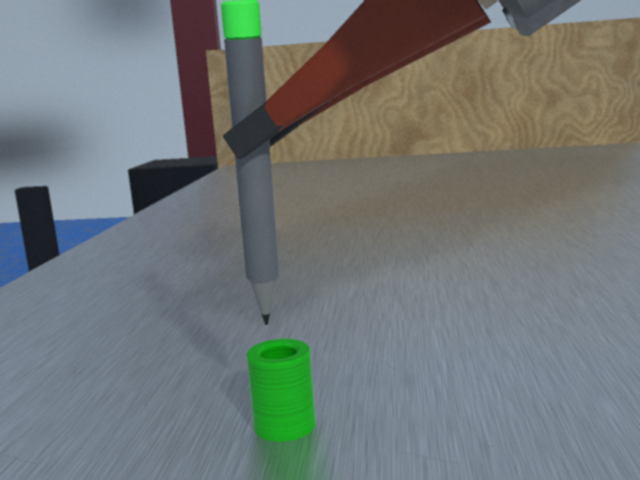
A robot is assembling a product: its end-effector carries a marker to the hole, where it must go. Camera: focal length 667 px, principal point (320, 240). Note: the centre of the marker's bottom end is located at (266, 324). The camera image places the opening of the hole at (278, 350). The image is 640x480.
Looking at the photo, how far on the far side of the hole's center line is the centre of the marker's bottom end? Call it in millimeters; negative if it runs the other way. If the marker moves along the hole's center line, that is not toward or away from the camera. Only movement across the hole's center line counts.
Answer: 1.7
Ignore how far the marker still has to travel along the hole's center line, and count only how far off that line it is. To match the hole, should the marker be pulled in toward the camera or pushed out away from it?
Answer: Pulled in
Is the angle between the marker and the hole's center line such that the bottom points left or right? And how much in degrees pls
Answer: left, 1°
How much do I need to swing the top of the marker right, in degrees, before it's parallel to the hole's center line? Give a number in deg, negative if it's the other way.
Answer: -1
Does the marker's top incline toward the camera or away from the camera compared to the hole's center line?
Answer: toward
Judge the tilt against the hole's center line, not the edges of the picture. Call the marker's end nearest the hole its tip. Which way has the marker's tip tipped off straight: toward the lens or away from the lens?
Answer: Away from the lens, by 7°.
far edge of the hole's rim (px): (277, 343)
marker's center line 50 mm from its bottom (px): (257, 210)
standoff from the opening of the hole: 11.3 mm
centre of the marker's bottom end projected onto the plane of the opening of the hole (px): (268, 349)
